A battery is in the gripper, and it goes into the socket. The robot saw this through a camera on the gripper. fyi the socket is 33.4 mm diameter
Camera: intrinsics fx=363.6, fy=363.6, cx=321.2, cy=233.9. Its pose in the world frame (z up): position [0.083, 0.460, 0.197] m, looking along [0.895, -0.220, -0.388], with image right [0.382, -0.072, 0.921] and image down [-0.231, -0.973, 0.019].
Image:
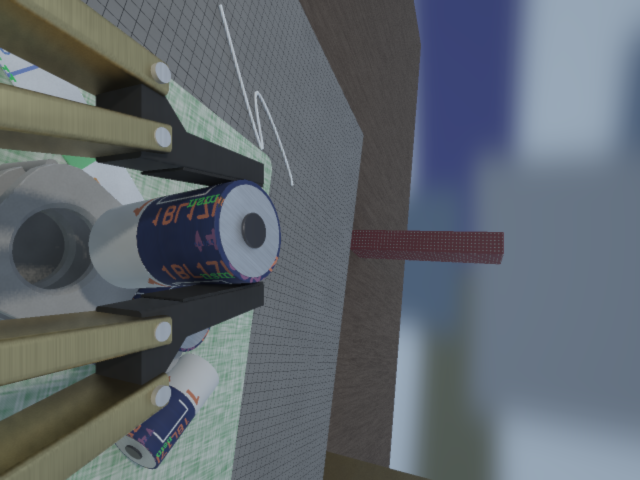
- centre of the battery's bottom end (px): [130, 246]
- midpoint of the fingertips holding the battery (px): [245, 234]
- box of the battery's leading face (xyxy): [88, 205, 165, 288]
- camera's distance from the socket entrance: 18.1 cm
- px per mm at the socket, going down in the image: 2.5
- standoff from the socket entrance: 28 mm
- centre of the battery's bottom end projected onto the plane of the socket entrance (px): [84, 244]
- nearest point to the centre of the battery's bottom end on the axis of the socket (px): [110, 251]
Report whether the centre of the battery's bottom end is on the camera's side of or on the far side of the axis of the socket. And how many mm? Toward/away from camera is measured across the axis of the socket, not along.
8 mm to the far side
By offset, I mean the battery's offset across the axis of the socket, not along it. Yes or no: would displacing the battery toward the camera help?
Yes
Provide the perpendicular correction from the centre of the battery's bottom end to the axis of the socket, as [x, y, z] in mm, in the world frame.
[-8.7, 0.5, 0.0]
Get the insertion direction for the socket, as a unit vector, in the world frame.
[0.00, 0.00, -1.00]
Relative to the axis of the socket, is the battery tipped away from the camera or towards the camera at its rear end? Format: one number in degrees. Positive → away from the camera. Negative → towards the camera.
-5
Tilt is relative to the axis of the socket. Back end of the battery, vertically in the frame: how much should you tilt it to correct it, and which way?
6°, down
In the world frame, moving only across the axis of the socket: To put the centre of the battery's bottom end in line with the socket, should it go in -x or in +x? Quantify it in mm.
9 mm -x
